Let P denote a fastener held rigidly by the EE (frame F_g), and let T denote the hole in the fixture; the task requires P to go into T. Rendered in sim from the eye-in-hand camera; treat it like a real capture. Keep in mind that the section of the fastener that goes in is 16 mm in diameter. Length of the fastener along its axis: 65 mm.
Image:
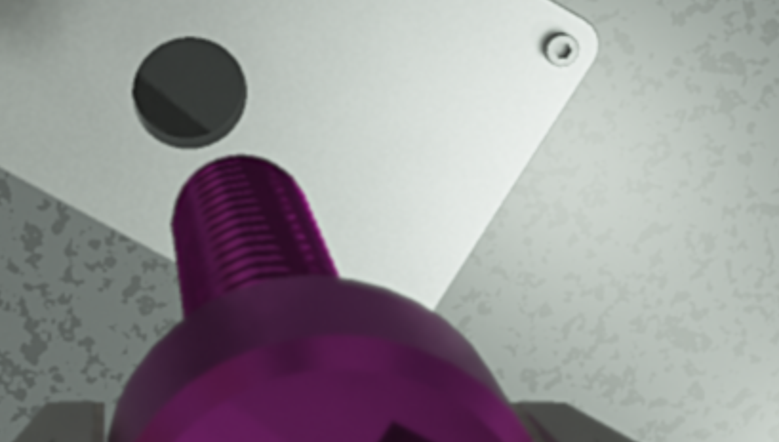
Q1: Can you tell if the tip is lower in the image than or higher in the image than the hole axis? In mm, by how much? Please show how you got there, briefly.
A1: Tip at (239, 217), hole at (189, 93)
Gap along the axis ≈ 42.9 mm
Pushed straight in, it lands at (211, 125)
Its miss has a component of 31.7 px down in the image
Scale that way ≈ 6.75 px/mm
Offset = 31.7 / 6.75 = 4.7 mm
Answer: lower, 4.7 mm
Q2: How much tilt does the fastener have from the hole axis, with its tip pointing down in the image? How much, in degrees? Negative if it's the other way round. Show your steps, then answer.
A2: Tip at (239, 217)
30 mm back along its center line: (271, 331)
If it were straight, that would be at (270, 319)
The difference has a component of 12.0 px down in the image
At about 10.35 px/mm, that's 12.0 / 10.35 = 1.2 mm
Its rear end leans asin(1.2 / 30) = 2° that way, so its tip points up in the image
Answer: -2
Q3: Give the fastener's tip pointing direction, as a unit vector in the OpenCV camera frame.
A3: [0.00, -0.22, 0.98]
